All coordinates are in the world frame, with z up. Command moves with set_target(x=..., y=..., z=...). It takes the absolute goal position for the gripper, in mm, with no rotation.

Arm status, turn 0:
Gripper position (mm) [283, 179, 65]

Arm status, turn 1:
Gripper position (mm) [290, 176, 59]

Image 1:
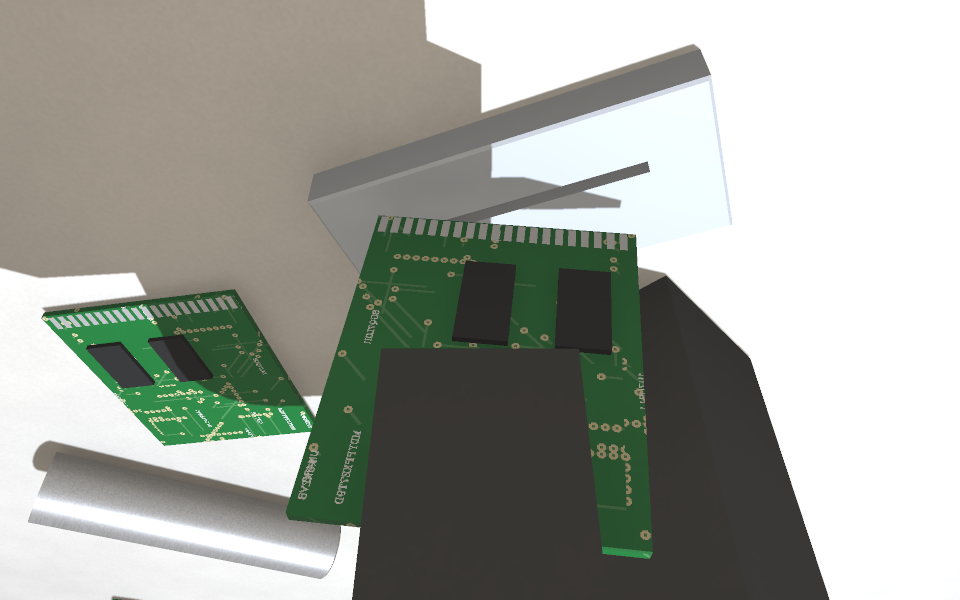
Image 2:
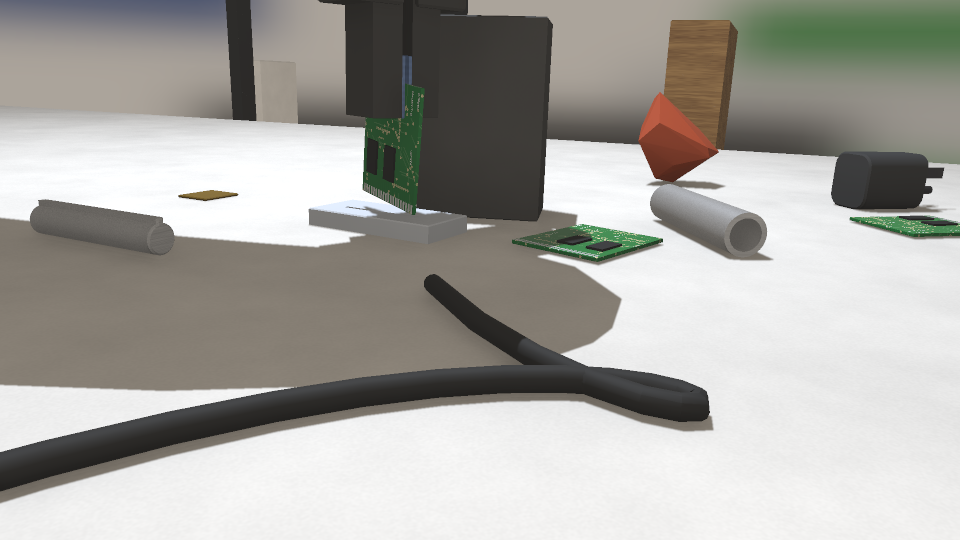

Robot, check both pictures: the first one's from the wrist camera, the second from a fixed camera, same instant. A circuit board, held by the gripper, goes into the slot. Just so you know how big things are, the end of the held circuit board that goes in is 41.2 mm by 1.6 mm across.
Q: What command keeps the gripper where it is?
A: set_target(x=290, y=176, z=59)
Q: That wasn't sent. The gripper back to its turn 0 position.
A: set_target(x=283, y=179, z=65)
